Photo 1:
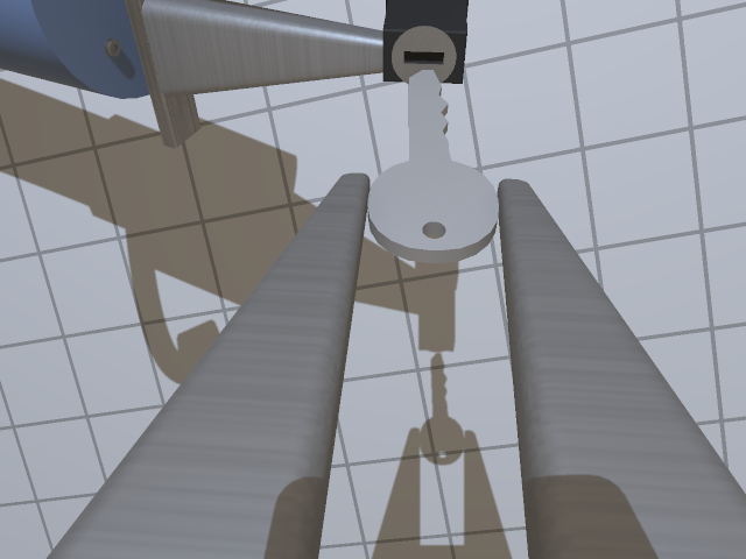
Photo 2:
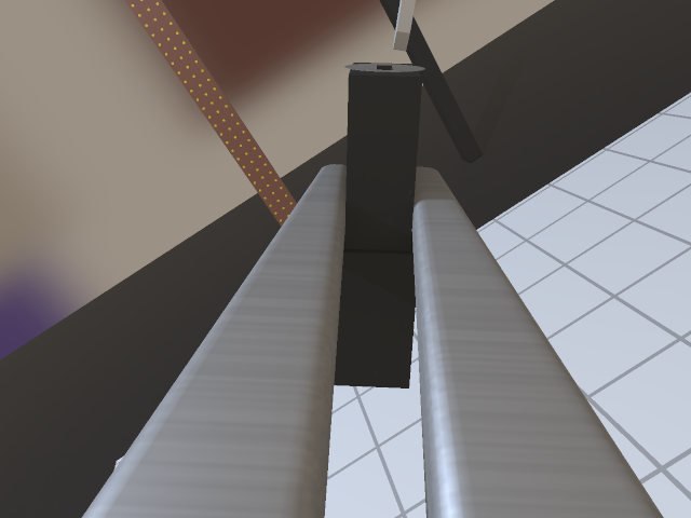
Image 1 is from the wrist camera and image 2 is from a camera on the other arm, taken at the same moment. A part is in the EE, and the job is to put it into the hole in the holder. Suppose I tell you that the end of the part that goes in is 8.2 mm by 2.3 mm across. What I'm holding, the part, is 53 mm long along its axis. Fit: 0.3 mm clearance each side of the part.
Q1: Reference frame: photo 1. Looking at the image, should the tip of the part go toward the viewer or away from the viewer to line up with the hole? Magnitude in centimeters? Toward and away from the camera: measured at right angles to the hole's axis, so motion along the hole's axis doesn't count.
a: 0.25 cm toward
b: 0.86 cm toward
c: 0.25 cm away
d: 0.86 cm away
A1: a
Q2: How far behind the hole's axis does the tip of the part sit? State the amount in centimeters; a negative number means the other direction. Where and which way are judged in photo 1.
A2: 0.25
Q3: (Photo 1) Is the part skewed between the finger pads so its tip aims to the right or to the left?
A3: left
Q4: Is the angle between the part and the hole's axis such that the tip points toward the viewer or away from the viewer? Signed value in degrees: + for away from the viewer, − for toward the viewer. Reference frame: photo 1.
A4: -7
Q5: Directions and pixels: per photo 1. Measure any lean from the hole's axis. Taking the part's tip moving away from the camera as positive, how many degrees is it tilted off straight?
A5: -7°
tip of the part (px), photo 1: (427, 74)
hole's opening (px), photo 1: (423, 57)
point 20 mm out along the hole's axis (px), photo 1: (421, 102)
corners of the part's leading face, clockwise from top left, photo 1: (422, 70), (433, 70), (432, 79), (421, 79)
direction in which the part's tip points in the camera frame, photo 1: [0.03, -0.77, 0.63]
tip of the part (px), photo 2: (399, 50)
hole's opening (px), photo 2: (384, 67)
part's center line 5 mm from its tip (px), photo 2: (404, 20)
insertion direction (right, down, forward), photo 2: [-0.02, 0.92, 0.39]
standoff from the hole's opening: 0.29 cm
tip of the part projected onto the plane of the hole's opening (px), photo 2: (398, 67)
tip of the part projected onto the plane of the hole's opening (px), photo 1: (427, 68)
